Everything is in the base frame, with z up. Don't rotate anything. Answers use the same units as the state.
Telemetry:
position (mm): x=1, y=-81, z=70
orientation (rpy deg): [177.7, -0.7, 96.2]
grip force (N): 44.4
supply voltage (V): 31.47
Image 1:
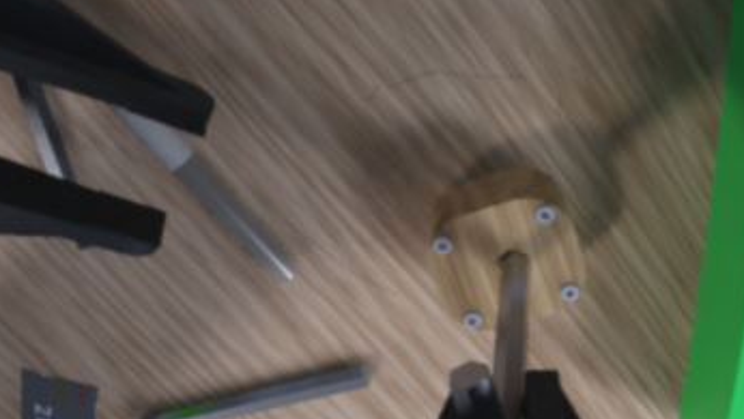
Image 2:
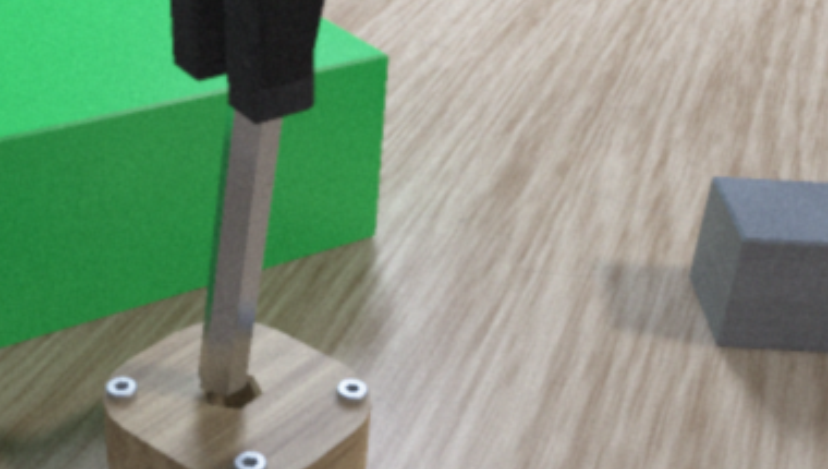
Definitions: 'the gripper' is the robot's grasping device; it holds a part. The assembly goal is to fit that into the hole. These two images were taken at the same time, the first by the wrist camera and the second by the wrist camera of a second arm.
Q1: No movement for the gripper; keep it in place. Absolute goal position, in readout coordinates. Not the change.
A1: x=1, y=-81, z=70
